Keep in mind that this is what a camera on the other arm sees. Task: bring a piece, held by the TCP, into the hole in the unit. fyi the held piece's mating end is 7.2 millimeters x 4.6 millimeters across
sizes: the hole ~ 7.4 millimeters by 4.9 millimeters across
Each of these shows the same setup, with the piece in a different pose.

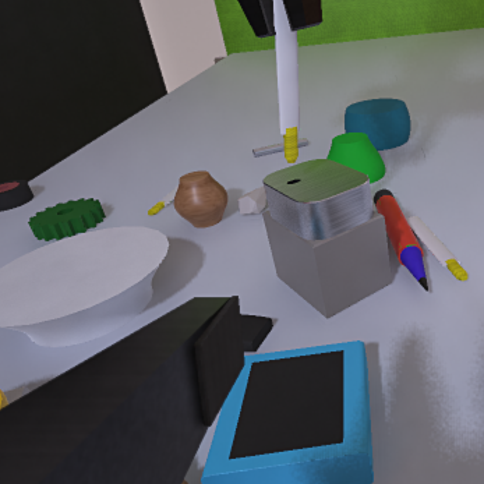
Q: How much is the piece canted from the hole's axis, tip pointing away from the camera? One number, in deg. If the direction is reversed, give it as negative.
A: 6.0

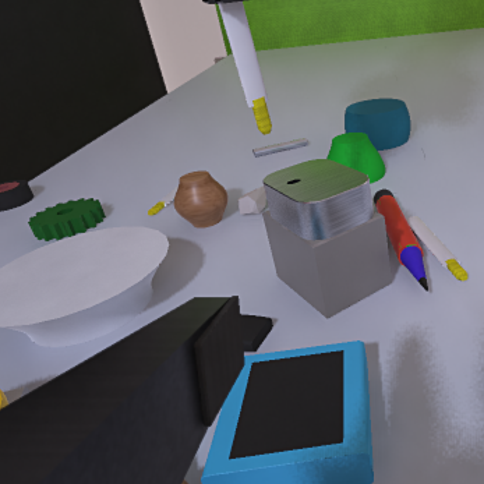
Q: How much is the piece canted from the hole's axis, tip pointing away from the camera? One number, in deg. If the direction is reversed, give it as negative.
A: 9.7

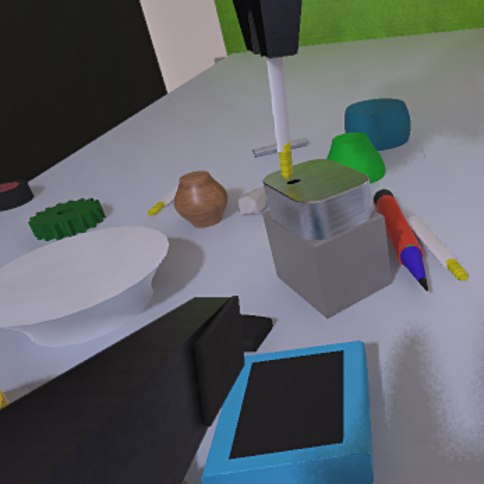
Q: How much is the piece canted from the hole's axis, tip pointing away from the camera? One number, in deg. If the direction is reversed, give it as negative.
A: 3.7

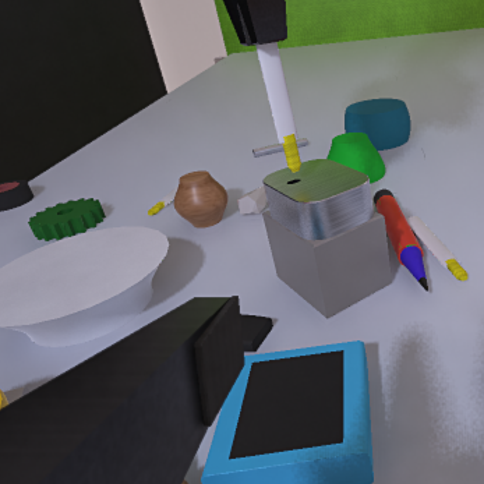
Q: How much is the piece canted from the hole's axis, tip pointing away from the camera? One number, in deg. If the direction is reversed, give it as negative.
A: -4.1

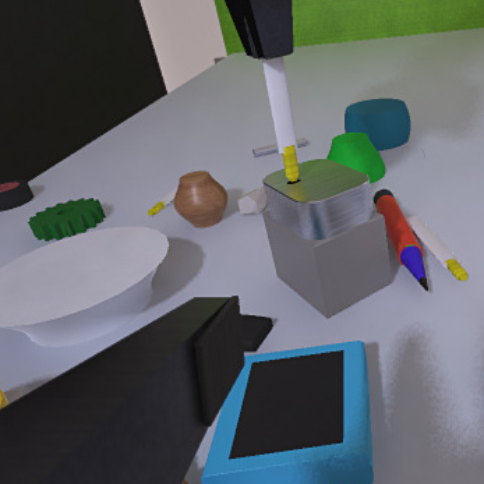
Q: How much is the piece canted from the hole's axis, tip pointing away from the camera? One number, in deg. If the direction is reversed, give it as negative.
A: -0.7

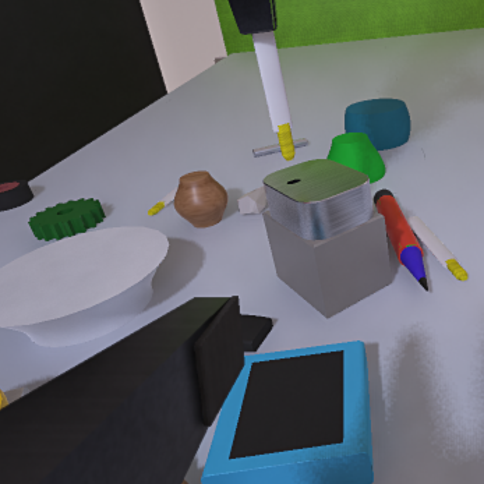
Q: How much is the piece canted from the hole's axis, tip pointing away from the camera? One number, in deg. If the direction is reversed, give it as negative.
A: -1.6

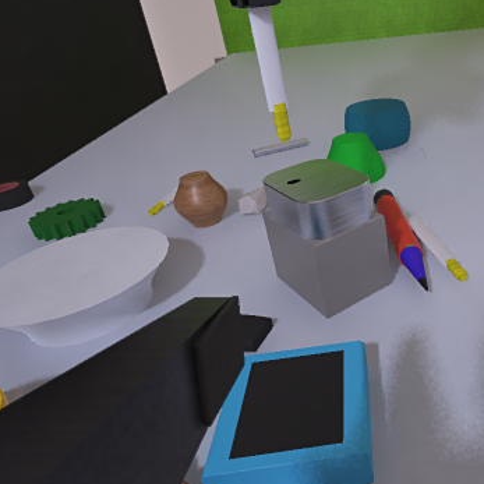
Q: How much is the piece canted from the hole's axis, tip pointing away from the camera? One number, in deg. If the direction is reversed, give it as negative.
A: 0.0

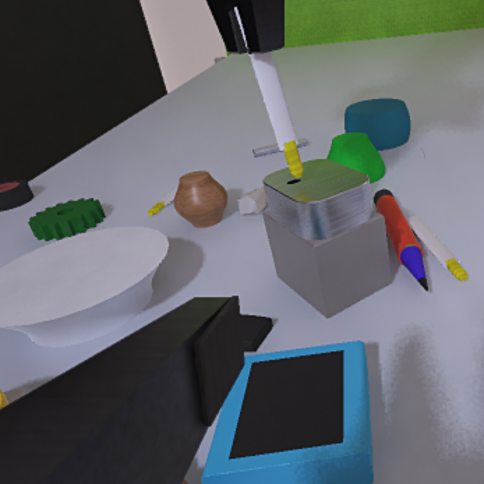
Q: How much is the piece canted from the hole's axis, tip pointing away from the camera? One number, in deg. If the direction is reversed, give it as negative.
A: -2.0
